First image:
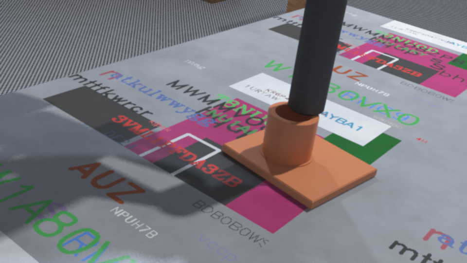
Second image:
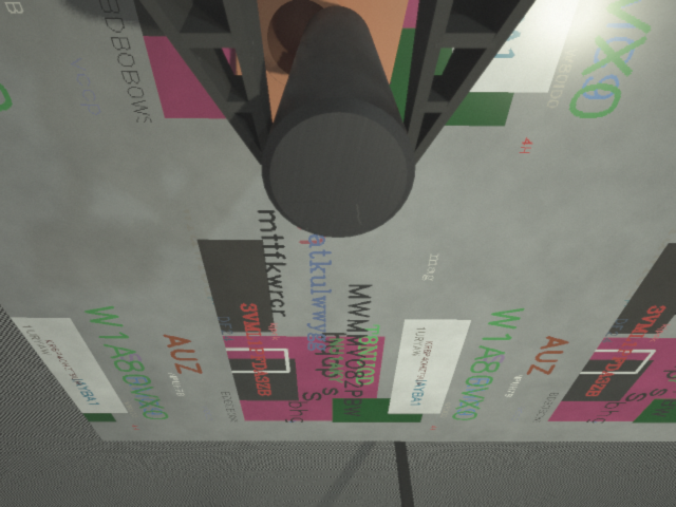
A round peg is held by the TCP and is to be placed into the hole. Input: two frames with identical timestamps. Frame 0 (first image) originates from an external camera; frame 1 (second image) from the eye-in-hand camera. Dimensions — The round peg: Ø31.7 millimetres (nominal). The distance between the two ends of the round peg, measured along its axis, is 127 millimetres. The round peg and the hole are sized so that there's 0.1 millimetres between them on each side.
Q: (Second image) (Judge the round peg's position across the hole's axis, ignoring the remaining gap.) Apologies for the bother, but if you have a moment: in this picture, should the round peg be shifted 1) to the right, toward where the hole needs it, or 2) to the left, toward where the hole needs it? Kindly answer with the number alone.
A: 2
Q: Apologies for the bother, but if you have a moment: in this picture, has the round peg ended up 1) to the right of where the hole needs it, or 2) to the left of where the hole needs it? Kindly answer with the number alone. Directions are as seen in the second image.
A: 1
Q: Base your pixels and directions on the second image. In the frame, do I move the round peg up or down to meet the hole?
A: up
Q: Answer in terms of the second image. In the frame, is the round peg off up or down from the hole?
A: down
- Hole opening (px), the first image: x=293, y=112
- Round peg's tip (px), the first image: x=305, y=108
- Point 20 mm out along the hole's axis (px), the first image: x=297, y=91
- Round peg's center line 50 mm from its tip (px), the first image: x=316, y=53
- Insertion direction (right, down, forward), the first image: [-0.12, 0.87, 0.47]
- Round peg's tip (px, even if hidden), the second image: x=336, y=46
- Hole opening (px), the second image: x=302, y=41
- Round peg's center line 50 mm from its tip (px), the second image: x=337, y=76
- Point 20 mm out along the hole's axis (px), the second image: x=299, y=51
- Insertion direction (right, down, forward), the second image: [-0.01, -0.63, 0.78]
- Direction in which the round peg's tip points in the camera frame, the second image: [-0.01, -0.63, 0.78]
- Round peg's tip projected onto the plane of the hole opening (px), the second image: x=336, y=45
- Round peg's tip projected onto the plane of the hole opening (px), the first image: x=305, y=108
